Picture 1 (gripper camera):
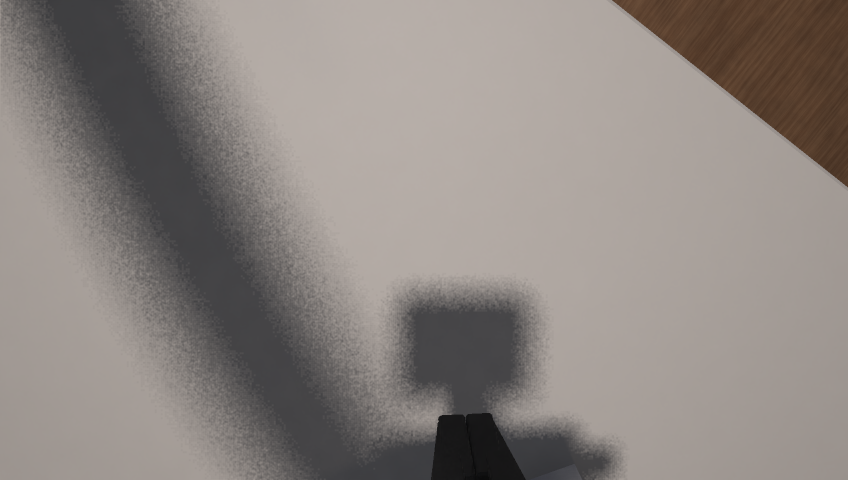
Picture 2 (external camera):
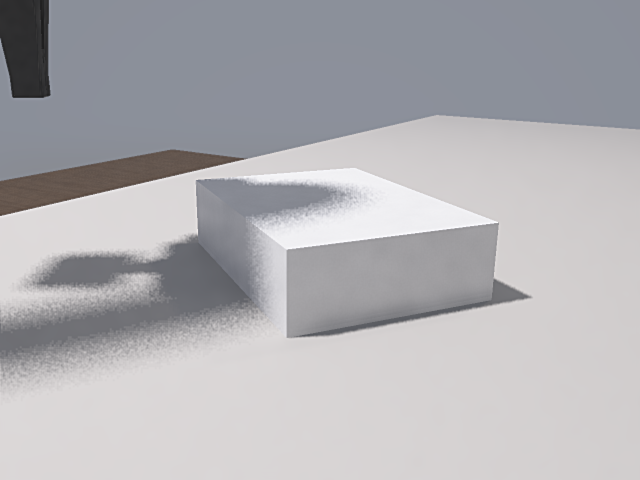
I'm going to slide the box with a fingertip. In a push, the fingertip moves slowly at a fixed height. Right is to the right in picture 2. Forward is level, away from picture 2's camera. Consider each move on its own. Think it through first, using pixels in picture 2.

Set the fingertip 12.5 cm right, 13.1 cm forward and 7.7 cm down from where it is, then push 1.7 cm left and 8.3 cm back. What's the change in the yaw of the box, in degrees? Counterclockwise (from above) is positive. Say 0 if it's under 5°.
Center of mass: [328, 233]
Path: [285, 189] to [251, 218]
Looking along the push, its line passes 5.3 cm right of the center of mass.
Pushing on the right turns it counterclockwise.
Answer: 19

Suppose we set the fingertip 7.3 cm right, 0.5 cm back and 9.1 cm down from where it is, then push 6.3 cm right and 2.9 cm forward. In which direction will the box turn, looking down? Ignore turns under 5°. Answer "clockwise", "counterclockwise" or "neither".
Center of mass: [328, 233]
Path: [178, 267] to [295, 252]
Looking along the push, its line passes 1.3 cm left of the center of mass.
Pushing on the left turns it clockwise.
Answer: clockwise
